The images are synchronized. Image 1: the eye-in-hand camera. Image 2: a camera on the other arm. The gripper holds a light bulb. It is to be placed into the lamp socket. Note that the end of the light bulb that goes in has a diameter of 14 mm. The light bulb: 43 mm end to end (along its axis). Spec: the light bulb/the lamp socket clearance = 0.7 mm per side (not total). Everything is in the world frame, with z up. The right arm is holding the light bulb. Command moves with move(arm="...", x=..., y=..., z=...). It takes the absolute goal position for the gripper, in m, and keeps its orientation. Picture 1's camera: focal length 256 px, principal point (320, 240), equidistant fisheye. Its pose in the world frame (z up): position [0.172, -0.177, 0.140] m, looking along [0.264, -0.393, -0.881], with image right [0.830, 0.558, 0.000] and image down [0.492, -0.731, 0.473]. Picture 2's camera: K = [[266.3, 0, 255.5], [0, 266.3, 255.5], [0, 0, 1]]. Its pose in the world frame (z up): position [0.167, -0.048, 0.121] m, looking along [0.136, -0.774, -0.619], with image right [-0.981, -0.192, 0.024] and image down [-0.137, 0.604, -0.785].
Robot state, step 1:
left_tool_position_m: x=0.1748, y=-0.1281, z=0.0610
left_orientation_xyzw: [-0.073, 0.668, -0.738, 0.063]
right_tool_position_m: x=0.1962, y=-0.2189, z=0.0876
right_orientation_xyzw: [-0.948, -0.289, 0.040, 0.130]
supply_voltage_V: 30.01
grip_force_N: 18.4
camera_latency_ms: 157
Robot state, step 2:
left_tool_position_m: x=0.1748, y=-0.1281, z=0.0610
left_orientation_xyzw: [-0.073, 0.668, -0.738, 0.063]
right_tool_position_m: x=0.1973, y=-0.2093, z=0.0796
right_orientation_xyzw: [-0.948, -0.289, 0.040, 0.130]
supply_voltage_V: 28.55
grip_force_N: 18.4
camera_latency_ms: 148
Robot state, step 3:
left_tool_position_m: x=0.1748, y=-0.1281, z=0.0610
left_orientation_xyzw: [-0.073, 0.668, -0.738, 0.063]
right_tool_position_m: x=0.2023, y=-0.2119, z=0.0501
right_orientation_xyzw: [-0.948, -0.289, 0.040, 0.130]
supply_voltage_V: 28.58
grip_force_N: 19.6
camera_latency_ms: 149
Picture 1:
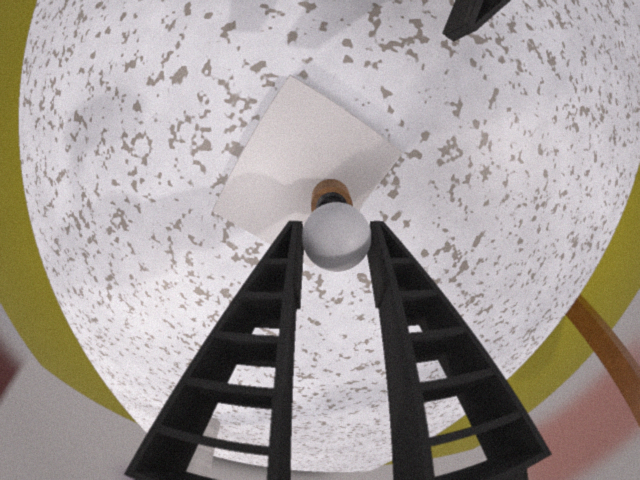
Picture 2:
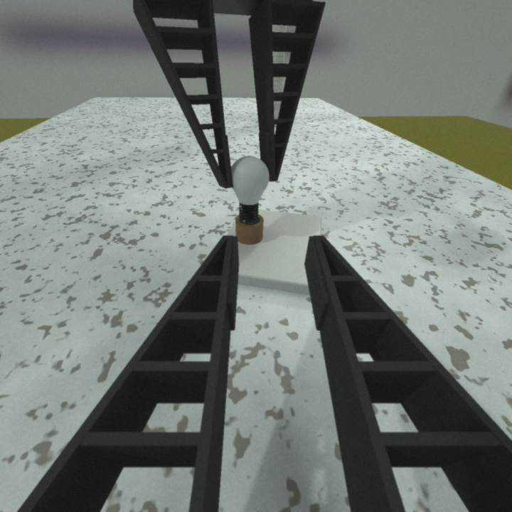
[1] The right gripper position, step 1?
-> x=0.1962, y=-0.2189, z=0.0876

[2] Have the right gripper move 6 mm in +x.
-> move(arm="right", x=0.2083, y=-0.2119, z=0.0501)
